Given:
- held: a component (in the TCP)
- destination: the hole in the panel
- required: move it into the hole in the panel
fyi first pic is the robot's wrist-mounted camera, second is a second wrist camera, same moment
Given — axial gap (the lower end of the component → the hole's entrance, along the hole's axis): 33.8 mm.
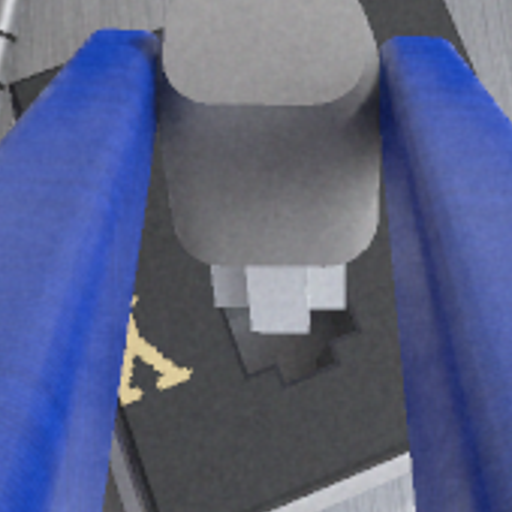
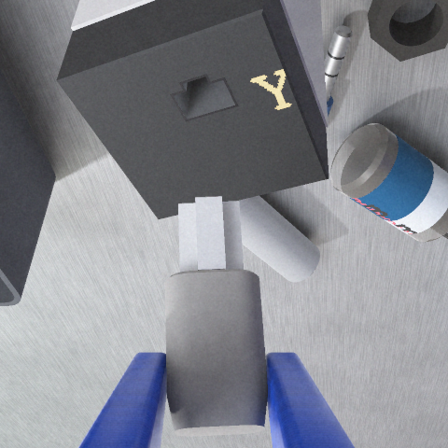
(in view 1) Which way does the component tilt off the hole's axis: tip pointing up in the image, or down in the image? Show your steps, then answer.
Tip at (281, 273)
30 mm back along its center line: (269, 116)
If it were straight, that would be at (309, 209)
The difference has a component of 95.1 px up in the image
At about 12.86 px/mm, that's 95.1 / 12.86 = 7.4 mm
Its back end leans asin(7.4 / 30) = 14° that way, so its tip points down in the image
Answer: down

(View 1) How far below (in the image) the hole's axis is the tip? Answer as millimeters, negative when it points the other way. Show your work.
Tip at (281, 273), hole at (289, 317)
Gap along the axis ≈ 33.8 mm
Pushed straight in, it lands at (258, 327)
Its miss has a component of 9.4 px down in the image
Scale that way ≈ 9.92 px/mm
Offset = 9.4 / 9.92 = 0.9 mm
Answer: 0.9

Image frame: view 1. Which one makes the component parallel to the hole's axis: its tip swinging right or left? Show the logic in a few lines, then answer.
Tip at (281, 273)
30 mm back along its center line: (269, 116)
If it were straight, that would be at (309, 209)
The difference has a component of 38.2 px left
At about 12.68 px/mm, that's 38.2 / 12.68 = 3.0 mm
Its back end leans asin(3.0 / 30) = 6° that way, so its tip points right
Answer: left

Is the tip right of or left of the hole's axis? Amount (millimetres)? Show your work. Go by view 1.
Tip at (281, 273), hole at (289, 317)
Gap along the axis ≈ 33.8 mm
Pushed straight in, it lands at (258, 327)
Its miss has a component of 31.5 px left
Scale that way ≈ 9.45 px/mm
Offset = 31.5 / 9.45 = 3.3 mm
Answer: left, 3.3 mm

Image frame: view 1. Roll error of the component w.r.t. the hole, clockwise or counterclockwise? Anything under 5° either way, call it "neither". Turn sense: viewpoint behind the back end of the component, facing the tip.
clockwise

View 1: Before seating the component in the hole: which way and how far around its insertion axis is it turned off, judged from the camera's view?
clockwise 23°
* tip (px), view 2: (208, 209)
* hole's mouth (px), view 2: (204, 100)
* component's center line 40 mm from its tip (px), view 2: (218, 417)
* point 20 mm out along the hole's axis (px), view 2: (197, 162)
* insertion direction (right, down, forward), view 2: [0.06, -0.81, 0.58]
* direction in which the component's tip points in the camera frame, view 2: [-0.05, -0.93, 0.37]
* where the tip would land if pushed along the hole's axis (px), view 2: (219, 97)

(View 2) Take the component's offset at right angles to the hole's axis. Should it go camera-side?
No.

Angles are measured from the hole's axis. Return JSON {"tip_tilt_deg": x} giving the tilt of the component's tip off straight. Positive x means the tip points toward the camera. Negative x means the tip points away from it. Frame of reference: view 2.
{"tip_tilt_deg": 14}
